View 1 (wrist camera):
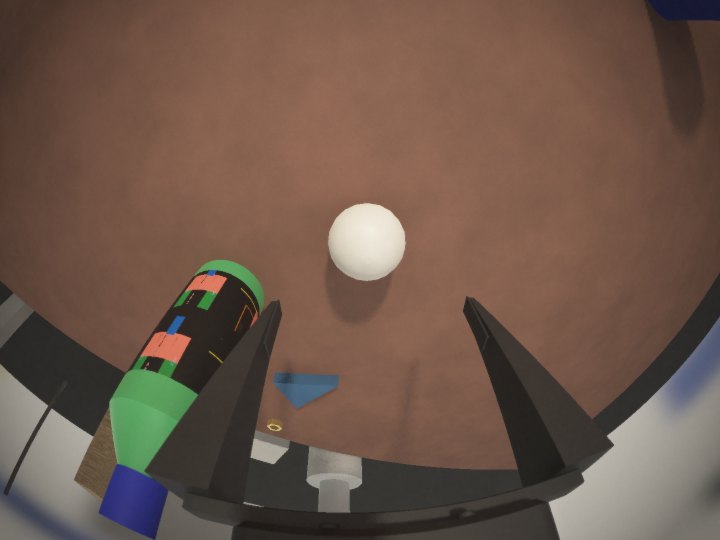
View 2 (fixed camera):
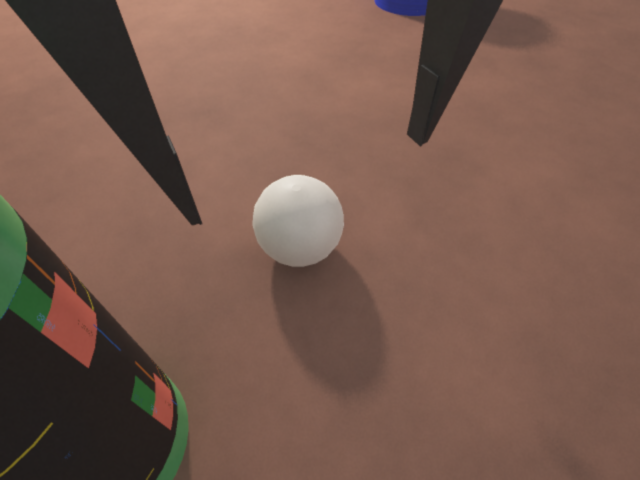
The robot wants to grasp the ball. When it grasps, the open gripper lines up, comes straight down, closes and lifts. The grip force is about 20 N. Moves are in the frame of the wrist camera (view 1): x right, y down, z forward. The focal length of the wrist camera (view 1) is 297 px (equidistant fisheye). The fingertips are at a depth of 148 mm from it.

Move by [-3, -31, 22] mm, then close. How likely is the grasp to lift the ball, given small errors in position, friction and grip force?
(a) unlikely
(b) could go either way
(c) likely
b

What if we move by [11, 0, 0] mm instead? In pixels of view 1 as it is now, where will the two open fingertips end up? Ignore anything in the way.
[302, 307] and [483, 303]

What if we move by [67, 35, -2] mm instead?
[411, 374] and [560, 356]
